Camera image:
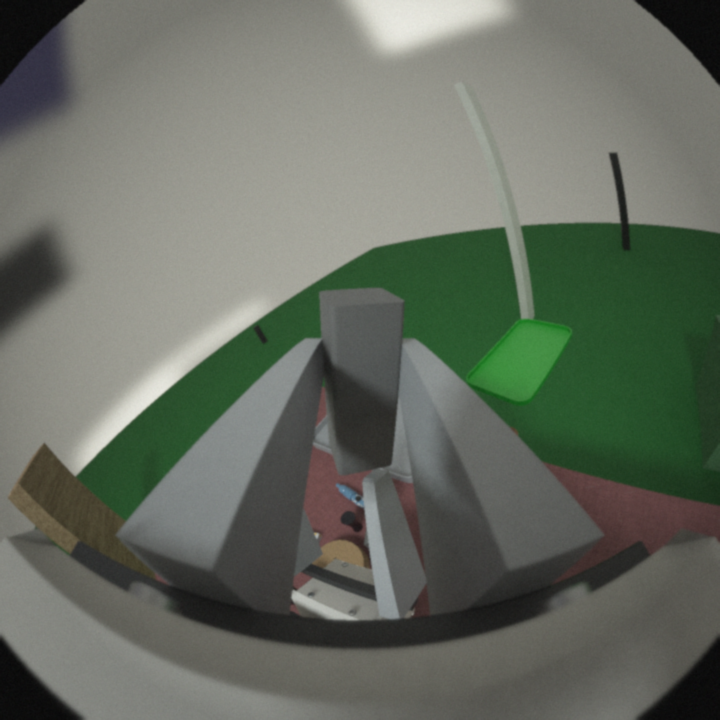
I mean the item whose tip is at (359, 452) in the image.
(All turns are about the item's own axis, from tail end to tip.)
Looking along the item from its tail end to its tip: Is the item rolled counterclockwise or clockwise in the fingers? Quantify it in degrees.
counterclockwise, 16°

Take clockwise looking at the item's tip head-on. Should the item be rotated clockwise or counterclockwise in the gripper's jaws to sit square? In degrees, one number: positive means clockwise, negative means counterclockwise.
-16

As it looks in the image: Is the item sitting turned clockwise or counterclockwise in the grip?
counterclockwise

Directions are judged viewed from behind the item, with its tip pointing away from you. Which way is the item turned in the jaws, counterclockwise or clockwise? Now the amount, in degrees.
counterclockwise, 16°
